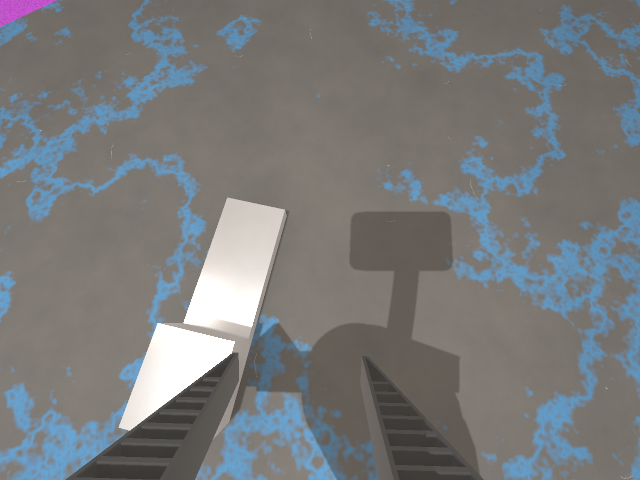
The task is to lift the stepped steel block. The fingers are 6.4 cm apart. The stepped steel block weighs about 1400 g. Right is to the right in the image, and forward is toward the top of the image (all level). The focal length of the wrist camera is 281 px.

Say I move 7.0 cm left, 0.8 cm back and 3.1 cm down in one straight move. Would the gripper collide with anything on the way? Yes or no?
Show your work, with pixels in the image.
Path of the gripper's tip: (299, 368) to (190, 374)
Height above the table: 6.2 cm to 3.0 cm
After 3.3 cm, a finger hits the stepped steel block at (190, 382).
Answer: Yes
